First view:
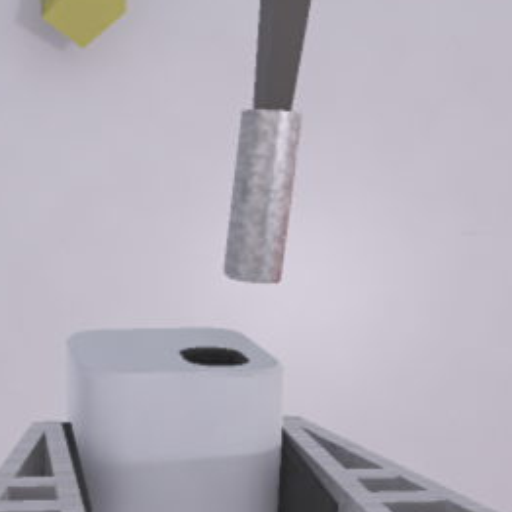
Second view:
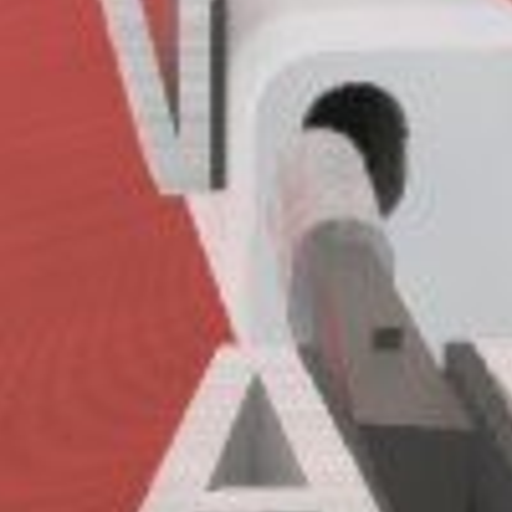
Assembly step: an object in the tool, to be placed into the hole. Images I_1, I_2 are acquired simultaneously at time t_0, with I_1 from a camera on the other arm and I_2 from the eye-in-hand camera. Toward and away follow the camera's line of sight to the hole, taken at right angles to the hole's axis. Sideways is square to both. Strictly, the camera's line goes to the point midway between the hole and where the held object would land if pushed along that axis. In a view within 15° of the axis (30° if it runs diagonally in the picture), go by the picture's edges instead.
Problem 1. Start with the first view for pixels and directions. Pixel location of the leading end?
(251, 278)

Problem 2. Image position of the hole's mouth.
(213, 356)

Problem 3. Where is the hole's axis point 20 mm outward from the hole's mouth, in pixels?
(217, 227)

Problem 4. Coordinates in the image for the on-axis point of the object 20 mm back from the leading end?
(267, 144)

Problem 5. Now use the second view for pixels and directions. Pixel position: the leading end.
(315, 195)

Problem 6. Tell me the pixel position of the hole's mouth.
(353, 156)

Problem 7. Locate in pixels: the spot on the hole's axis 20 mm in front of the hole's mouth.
(395, 226)

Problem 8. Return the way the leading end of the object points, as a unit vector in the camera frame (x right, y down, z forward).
[0.06, -0.28, 0.96]

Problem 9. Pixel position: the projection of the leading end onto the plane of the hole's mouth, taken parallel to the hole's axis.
(294, 154)

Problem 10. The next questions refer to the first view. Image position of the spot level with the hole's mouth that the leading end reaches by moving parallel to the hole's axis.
(248, 356)

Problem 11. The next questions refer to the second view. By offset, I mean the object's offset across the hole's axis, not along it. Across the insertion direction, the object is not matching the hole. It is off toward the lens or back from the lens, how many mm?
Toward the lens, 2.9 mm.

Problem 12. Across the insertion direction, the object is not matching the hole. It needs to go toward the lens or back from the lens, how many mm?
Back from the lens, 2.9 mm.

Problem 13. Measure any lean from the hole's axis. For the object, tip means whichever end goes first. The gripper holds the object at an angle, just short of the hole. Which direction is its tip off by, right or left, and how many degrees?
Right, 4 degrees

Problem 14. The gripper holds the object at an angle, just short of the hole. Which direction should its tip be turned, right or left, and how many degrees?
Left, 4 degrees

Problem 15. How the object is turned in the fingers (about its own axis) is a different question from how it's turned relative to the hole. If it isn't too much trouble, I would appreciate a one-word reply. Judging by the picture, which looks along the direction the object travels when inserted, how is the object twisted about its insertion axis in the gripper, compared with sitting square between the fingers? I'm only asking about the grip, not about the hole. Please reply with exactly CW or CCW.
CW

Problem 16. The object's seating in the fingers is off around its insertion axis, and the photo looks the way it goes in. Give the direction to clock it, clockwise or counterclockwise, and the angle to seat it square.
counterclockwise, 4°

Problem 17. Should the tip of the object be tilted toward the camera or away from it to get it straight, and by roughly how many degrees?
Toward the camera, 2°

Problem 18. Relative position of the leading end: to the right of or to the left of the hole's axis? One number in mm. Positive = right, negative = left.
-4.5

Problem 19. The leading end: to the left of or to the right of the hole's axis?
Left

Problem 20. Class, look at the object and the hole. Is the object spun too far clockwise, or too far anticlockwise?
clockwise

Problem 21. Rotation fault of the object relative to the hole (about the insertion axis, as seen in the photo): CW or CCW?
CW
